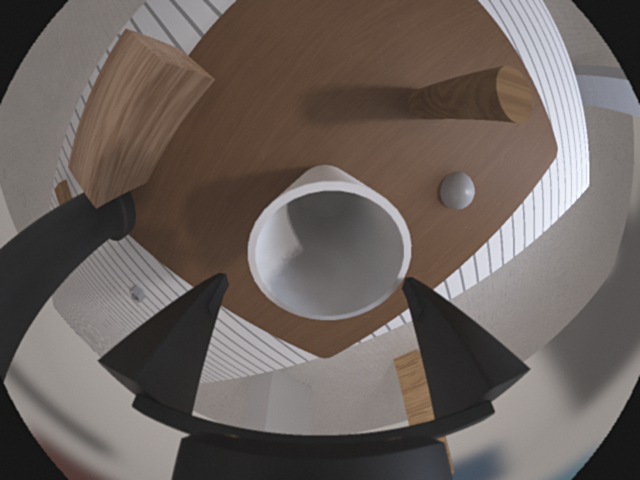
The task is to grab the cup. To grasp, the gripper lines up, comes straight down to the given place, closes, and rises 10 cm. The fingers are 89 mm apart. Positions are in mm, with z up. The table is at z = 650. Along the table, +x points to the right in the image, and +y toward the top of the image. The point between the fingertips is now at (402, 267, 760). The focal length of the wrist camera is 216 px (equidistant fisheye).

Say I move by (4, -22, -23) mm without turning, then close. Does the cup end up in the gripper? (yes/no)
no

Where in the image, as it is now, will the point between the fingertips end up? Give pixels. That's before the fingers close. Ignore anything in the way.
(322, 286)

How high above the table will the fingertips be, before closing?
88 mm
